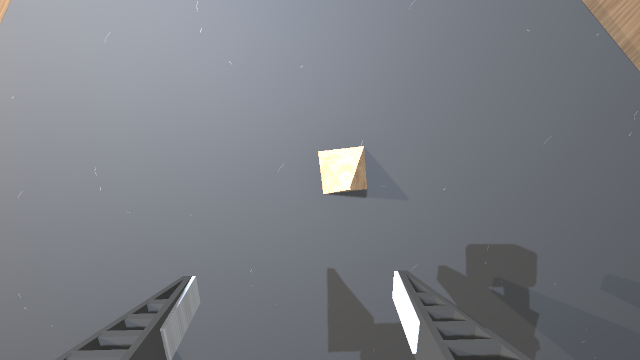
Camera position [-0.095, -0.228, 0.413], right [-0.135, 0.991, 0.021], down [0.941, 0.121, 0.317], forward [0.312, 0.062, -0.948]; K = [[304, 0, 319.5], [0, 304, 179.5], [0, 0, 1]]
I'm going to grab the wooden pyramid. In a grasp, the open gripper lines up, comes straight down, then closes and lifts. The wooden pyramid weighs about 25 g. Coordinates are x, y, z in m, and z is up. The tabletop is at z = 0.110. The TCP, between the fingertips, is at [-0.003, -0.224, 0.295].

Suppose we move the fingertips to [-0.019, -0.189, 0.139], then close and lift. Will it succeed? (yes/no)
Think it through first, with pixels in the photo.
Open fingertips: [296, 169] and [391, 167]
Their height above the table: 0.029 m
Way in: clear.
The fingers overlap it by 0.019 m from their tips.
Width at the pads: 0.022 m
Once gripped, the pads press on it about 25° from head-on.
Weight: about 25 g
Center of mass: [344, 174], 0.008 m horizontally from the middle of where it's gripped
The pads can hold that.
Answer: yes

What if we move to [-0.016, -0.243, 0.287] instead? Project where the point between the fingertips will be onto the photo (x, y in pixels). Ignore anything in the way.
[261, 249]

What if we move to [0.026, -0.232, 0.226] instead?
[286, 256]
